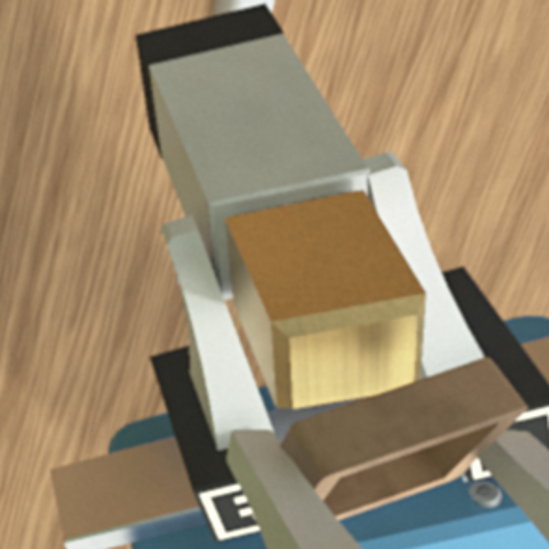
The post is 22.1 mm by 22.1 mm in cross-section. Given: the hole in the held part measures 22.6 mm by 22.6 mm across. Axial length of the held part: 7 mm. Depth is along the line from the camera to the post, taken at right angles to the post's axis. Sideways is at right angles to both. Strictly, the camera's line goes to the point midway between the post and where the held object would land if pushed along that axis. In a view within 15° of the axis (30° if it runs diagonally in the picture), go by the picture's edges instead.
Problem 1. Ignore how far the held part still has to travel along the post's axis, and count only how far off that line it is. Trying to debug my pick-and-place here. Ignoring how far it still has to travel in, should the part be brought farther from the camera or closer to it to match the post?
Farther
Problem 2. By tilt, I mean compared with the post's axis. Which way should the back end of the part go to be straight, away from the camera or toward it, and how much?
Toward the camera, 19 degrees.
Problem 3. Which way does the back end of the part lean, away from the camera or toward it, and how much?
Away from the camera, 19 degrees.
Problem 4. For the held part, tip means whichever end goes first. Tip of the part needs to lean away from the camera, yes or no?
Yes
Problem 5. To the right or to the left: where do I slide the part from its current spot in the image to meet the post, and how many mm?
To the right, 3 mm
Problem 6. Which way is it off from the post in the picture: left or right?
Left
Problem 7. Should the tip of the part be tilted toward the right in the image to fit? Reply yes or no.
yes
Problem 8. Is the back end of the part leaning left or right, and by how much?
Right, 7°
